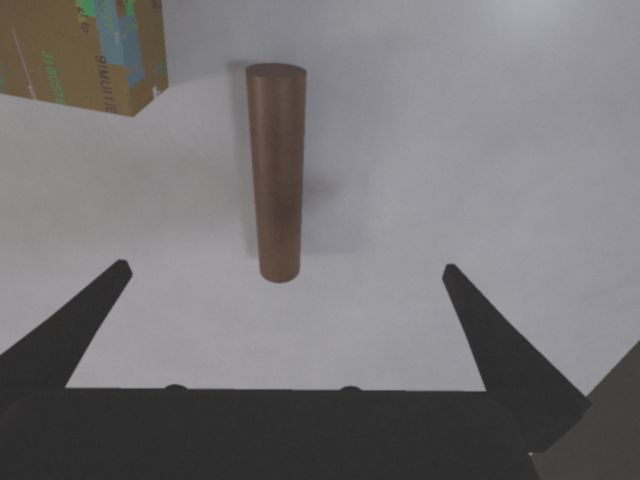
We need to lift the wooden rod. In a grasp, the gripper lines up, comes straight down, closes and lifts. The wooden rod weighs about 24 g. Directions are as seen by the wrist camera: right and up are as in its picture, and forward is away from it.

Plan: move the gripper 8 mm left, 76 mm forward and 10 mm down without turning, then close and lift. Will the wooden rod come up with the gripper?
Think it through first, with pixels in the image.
Open fingertips: (189, 274) and (381, 276)
Their height above the table: 10 mm
Way in: clear.
Between the pads: nothing. They close 2 mm to the side of it.
Answer: No.
